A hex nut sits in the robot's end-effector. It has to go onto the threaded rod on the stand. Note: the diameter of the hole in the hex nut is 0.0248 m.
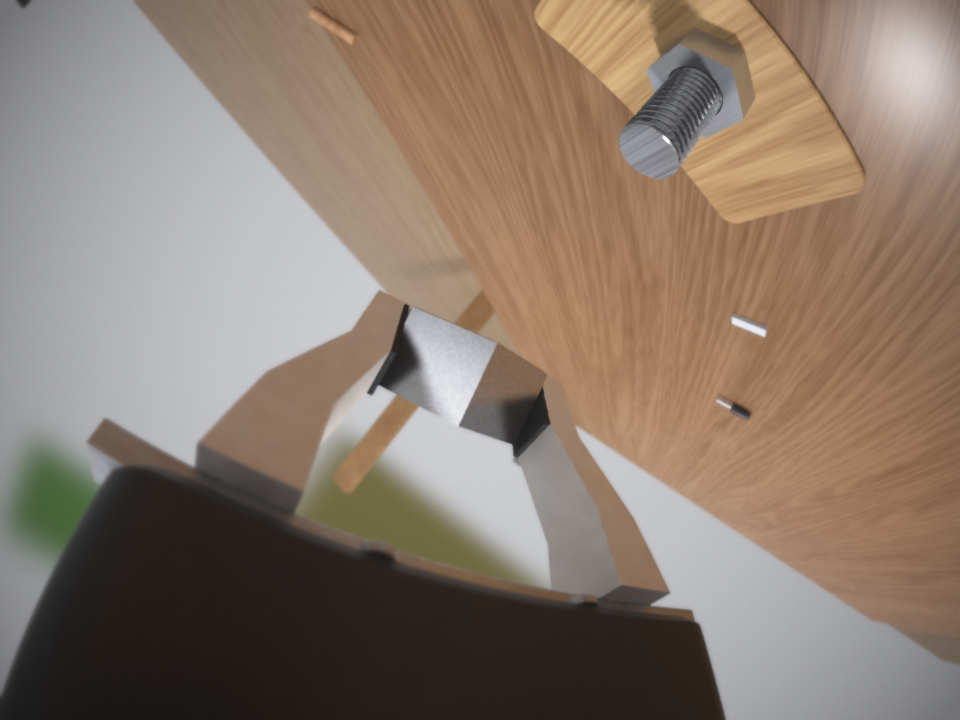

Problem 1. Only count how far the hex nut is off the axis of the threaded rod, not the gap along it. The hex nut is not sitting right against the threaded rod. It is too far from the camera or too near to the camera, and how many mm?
Too far from the camera, by 3.1 mm.
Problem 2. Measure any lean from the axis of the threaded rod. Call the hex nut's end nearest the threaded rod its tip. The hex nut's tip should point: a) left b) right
b
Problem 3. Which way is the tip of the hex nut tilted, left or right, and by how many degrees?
Left, 13 degrees
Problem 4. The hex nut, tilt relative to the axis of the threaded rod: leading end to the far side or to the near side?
Near side
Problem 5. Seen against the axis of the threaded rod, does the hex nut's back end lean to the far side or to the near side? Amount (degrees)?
5° to the far side
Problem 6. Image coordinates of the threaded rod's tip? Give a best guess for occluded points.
(647, 153)
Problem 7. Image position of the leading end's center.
(472, 340)
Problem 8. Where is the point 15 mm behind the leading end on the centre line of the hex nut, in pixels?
(448, 390)
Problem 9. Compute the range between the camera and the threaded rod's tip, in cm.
15.4 cm
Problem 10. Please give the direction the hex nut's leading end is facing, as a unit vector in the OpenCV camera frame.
[0.43, -0.90, 0.06]
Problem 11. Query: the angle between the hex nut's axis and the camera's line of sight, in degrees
85
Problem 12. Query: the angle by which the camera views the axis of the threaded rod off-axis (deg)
46
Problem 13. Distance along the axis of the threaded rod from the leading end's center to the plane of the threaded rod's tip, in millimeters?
87.0 mm
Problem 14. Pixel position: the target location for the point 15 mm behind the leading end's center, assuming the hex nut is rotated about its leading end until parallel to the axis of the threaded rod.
(437, 383)
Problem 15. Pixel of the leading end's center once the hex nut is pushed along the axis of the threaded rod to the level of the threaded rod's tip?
(630, 147)
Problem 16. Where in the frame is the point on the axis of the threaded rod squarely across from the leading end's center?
(490, 352)
